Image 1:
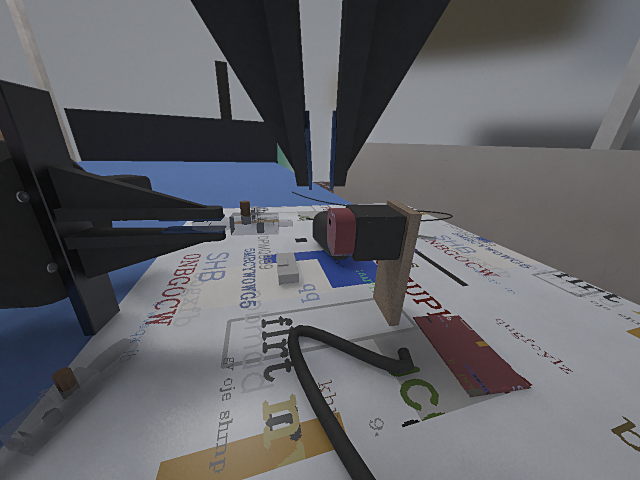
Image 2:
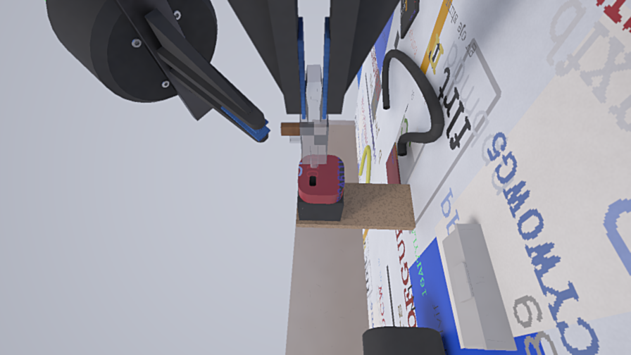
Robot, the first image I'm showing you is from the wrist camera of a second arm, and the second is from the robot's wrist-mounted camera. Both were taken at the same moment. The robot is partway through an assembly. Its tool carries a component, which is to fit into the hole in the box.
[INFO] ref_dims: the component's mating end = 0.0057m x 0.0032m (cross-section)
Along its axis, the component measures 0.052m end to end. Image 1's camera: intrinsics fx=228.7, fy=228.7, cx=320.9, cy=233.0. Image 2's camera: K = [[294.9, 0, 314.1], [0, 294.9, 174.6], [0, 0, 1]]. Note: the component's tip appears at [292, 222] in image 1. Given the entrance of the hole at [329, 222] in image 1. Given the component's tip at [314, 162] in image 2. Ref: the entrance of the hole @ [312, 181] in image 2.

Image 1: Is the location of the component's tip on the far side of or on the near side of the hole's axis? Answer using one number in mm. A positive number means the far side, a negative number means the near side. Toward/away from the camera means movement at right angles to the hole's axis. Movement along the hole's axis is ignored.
2
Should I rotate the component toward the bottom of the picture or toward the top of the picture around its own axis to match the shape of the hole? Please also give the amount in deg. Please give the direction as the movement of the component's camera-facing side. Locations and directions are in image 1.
Down, 3°
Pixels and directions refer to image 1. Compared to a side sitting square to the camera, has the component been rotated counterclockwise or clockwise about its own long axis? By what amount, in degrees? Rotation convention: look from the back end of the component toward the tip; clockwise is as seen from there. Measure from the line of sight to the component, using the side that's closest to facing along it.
Hard to tell from this view: probably between 59° clockwise and 11° clockwise. I'd look again from closer, or from another side.
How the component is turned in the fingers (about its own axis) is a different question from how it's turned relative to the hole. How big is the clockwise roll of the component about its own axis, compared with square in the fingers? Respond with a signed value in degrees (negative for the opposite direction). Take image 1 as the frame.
-1
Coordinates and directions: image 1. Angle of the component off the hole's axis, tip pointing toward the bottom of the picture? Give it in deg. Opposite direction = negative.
0
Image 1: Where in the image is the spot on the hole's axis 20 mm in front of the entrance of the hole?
[295, 222]
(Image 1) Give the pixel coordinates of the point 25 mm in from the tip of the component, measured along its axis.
[247, 223]
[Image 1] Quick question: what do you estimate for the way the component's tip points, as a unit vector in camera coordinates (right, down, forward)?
[0.99, -0.02, 0.15]
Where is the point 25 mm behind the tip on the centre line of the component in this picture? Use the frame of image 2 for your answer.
[314, 129]
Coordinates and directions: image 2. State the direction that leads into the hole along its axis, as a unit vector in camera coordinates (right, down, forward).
[0.00, 0.47, 0.88]
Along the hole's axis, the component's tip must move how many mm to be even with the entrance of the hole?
22 mm
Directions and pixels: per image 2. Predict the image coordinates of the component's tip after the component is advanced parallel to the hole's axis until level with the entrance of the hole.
[314, 184]
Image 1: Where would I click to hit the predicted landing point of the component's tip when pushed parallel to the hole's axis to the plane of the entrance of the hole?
[329, 222]
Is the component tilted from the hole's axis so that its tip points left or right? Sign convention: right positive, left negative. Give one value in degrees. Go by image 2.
0
